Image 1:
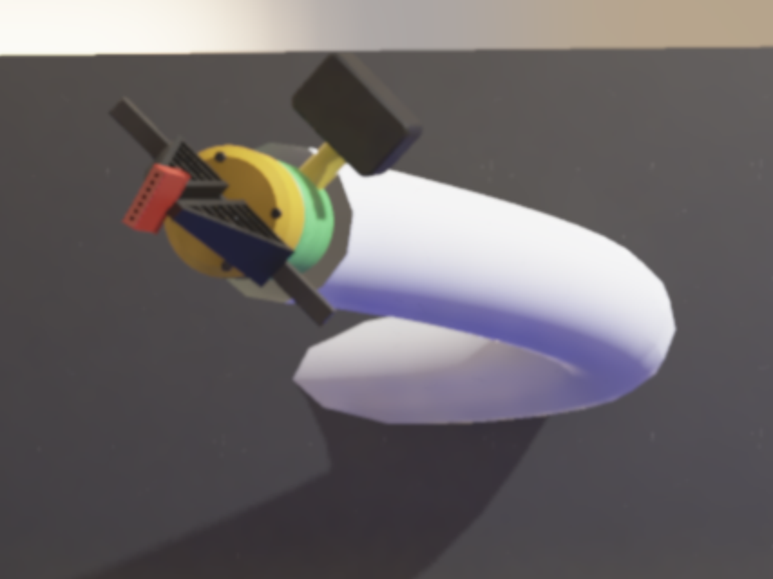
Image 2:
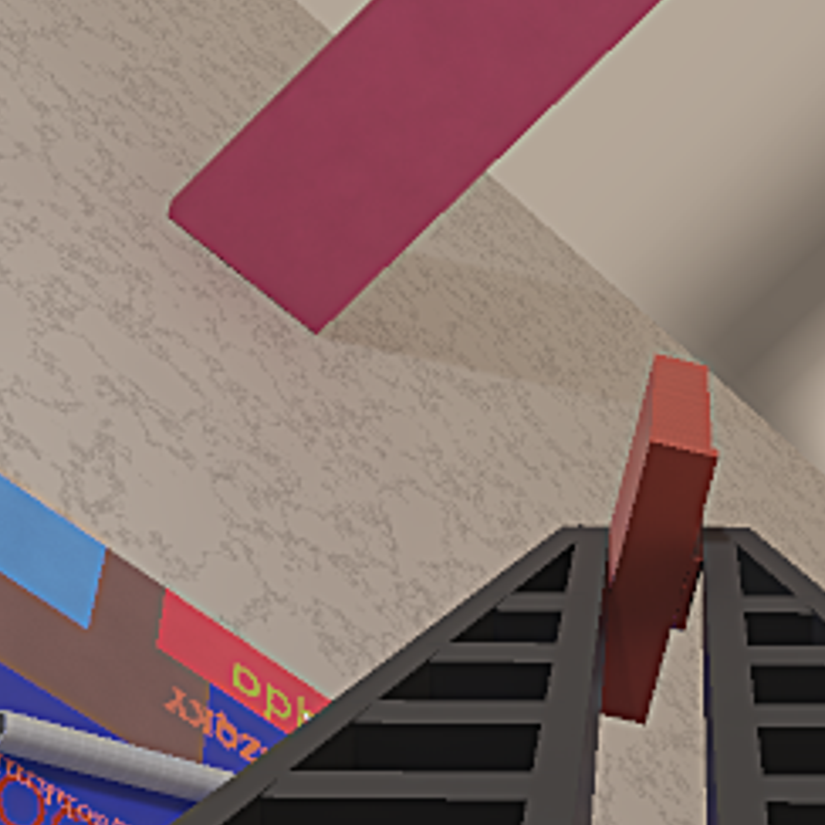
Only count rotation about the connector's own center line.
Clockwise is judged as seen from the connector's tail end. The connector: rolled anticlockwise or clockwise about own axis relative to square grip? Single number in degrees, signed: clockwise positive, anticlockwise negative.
13
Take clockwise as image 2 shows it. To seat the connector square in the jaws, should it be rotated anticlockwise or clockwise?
Anticlockwise
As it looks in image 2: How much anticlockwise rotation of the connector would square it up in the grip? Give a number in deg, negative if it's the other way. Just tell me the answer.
13
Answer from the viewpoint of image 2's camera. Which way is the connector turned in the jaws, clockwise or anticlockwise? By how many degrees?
Clockwise, 13 deg
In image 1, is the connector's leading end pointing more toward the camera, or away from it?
Toward
